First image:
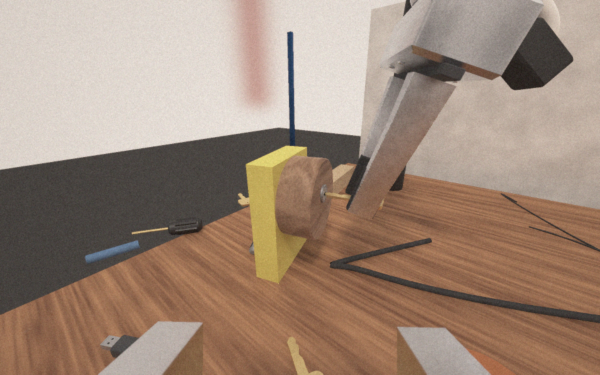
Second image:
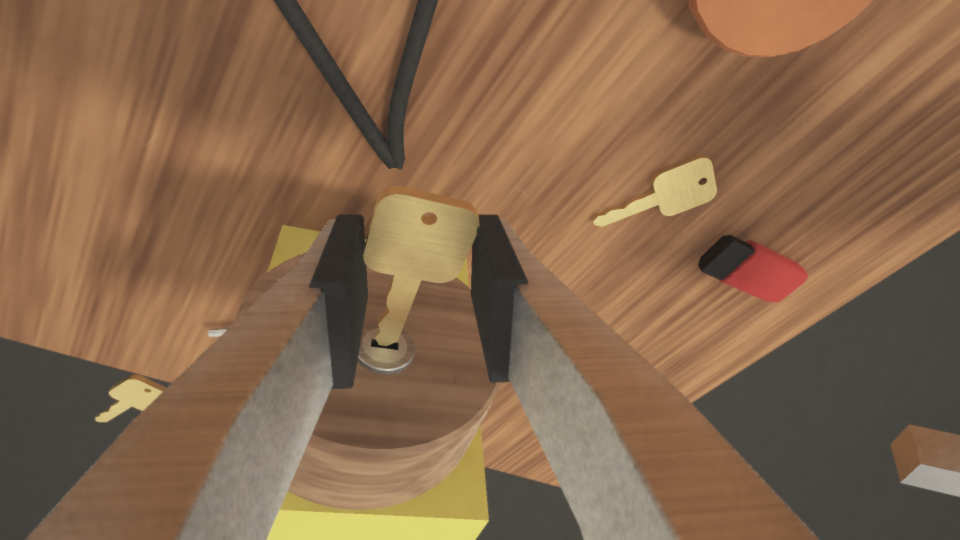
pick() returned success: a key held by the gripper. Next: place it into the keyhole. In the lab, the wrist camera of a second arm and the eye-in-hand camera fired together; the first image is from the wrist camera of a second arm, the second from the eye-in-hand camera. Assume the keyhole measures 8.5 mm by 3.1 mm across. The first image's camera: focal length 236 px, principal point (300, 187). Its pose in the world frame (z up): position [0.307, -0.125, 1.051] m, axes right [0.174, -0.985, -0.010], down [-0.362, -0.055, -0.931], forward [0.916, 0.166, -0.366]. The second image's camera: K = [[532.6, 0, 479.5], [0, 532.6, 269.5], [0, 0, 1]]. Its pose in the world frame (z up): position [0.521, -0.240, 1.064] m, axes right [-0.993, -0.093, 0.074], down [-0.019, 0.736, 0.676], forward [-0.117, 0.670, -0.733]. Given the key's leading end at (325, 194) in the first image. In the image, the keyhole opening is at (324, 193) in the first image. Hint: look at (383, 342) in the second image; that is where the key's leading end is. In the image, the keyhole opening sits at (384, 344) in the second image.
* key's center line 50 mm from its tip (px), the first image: (375, 202)
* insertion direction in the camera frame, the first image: [-0.93, -0.13, 0.34]
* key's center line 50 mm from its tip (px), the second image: (427, 219)
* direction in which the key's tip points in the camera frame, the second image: [-0.34, 0.71, 0.62]
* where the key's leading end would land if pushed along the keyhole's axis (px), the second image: (382, 342)
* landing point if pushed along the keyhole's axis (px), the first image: (325, 194)
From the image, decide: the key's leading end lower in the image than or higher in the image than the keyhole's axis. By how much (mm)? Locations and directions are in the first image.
lower, 0.3 mm
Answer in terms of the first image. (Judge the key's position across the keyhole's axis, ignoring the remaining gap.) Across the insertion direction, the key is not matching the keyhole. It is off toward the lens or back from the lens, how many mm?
Back from the lens, 0.9 mm.
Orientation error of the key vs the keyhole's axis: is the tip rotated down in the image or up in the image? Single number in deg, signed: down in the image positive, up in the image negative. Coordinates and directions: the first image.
-1
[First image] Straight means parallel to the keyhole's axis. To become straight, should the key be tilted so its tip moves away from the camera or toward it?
It should be tilted so its tip moves toward the camera.
